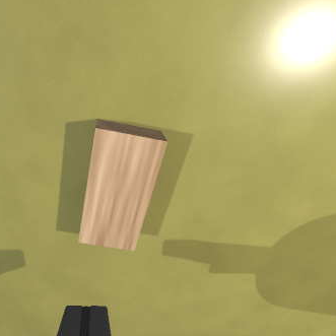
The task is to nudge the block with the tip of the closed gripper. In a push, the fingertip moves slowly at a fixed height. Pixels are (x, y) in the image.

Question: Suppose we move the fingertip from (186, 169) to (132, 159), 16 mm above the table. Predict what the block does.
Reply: It slides, and turns counterclockwise by about 35° (seen from above).
